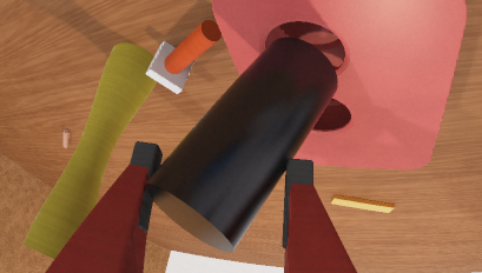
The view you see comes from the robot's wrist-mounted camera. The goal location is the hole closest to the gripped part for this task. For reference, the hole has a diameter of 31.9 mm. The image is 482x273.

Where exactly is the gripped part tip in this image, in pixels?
(300, 71)
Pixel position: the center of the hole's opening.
(304, 53)
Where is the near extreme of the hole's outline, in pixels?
(310, 24)
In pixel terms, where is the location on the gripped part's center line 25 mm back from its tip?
(266, 115)
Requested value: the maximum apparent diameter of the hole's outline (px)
81
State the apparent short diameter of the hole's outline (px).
54
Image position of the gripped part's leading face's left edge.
(265, 54)
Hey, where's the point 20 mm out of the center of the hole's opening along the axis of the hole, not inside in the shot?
(295, 94)
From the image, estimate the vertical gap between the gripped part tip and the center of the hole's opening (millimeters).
7.1
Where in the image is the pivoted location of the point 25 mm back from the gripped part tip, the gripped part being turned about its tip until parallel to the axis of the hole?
(288, 127)
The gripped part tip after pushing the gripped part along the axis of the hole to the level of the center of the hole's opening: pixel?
(303, 58)
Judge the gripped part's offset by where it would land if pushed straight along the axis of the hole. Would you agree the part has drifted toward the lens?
No
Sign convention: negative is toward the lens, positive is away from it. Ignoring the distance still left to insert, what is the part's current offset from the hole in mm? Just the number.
3.0
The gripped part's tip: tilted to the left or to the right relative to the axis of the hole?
Right
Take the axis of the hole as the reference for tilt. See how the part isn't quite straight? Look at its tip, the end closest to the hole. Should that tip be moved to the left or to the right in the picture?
Left
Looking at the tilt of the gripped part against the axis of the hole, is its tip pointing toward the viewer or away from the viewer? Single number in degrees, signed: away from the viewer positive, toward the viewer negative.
4.8
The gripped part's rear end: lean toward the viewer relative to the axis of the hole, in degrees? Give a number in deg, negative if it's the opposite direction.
4.8
